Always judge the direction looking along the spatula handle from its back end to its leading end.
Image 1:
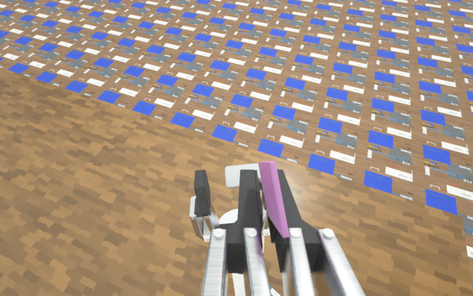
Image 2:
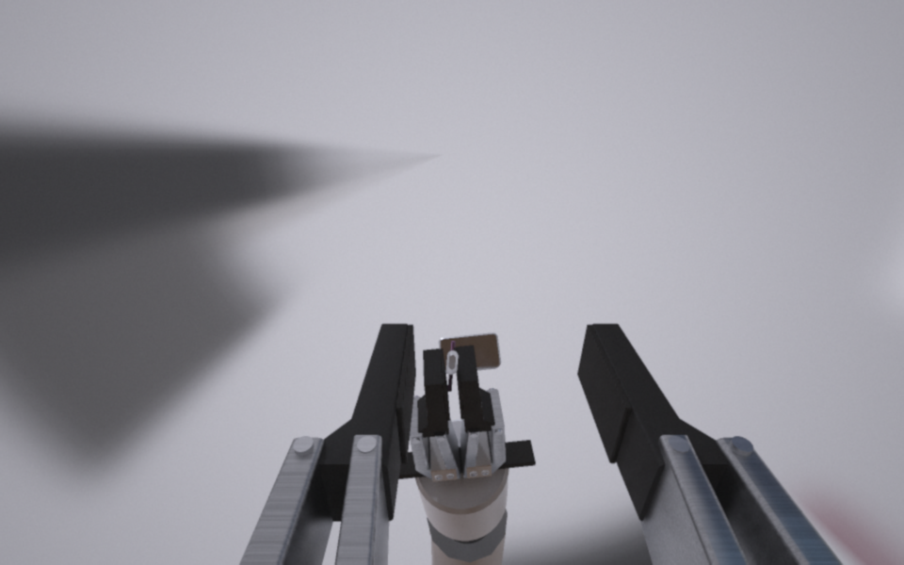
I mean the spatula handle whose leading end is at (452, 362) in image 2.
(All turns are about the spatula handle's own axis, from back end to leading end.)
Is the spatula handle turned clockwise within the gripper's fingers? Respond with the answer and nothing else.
no

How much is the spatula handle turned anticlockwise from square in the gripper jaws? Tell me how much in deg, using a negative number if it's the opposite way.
+10.1

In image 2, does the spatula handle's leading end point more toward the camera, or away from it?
toward
